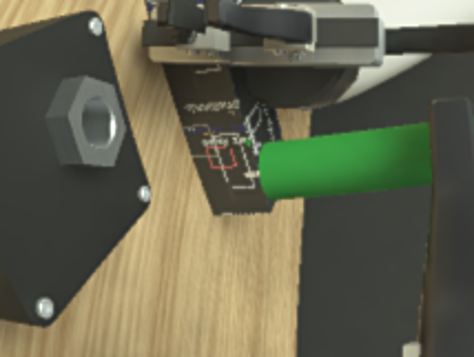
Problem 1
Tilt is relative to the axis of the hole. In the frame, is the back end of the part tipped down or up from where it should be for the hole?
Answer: up

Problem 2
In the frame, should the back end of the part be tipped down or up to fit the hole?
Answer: down

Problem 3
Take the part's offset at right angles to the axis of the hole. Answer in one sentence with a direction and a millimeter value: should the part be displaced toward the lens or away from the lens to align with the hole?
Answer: It should be displaced 7.0 mm away from the lens.

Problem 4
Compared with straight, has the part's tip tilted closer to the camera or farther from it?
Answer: Farther from the camera.

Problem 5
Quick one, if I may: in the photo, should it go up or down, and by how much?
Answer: Up, 14.9 mm

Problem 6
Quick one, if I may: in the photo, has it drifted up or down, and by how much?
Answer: Down, 14.9 mm

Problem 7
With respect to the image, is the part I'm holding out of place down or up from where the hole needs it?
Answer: down
